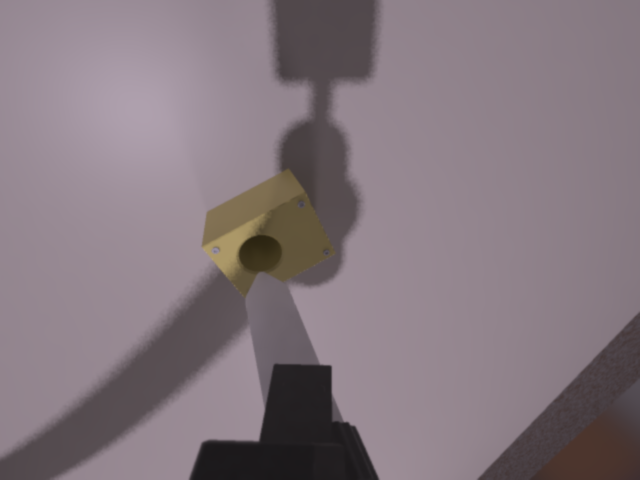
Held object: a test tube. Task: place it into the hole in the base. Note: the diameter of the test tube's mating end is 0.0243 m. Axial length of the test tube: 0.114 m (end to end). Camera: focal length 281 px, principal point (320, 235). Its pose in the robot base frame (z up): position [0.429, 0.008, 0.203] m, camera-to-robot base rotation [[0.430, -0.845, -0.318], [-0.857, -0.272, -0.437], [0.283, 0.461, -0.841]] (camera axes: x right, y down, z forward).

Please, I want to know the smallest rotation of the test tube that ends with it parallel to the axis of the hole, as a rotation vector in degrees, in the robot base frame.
[-2, -3, 0]
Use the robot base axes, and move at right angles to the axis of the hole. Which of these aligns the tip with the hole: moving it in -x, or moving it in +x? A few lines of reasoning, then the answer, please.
Move right ≈ 1.9 mm, along [0.50, -0.87, 0.00]
Move away from the camera ≈ -9.3 mm, along [-0.87, -0.50, 0.00]
x: 1.9 × 0.5 + -9.3 × -0.87 = 9.0 mm
=> +x
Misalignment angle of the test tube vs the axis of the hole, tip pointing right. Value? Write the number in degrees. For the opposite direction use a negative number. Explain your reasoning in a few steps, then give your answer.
Tip at (261, 276)
50 mm back along its center line: (279, 336)
If it were straight, that would be at (273, 340)
The difference has a component of 6.8 px right
At about 2.25 px/mm, that's 6.8 / 2.25 = 3.0 mm
Its tail end leans asin(3.0 / 50) = 3° that way, so its tip points left
=> -3
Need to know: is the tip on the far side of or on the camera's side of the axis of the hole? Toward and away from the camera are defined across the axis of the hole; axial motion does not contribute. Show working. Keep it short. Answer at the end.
Tip at (261, 276), hole at (261, 255)
Gap along the axis ≈ 9.0 mm
Pushed straight in, it lands at (260, 267)
Its miss has a component of 12.4 px away from the camera
Scale that way ≈ 1.34 px/mm
Offset = 12.4 / 1.34 = 9.3 mm
=> Far side
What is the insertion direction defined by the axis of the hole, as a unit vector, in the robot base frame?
[0.00, 0.00, -1.00]
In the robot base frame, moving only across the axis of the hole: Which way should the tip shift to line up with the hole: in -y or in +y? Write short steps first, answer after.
Move right ≈ 1.9 mm, along [0.50, -0.87, 0.00]
Move away from the camera ≈ -9.3 mm, along [-0.87, -0.50, 0.00]
y: 1.9 × -0.87 + -9.3 × -0.5 = 3.0 mm
=> +y
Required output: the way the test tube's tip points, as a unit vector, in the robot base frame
[-0.05, 0.04, -1.00]
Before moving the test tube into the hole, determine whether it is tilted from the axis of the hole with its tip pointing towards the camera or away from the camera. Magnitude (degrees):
1 degree away
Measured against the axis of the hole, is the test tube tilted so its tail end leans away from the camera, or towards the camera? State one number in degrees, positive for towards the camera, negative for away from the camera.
+1
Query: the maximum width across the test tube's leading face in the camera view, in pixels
10
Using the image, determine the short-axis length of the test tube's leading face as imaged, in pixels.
8
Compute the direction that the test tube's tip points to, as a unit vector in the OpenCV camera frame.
[-0.34, -0.43, 0.84]
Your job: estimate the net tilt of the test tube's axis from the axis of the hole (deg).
4
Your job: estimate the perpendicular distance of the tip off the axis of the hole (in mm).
9.5
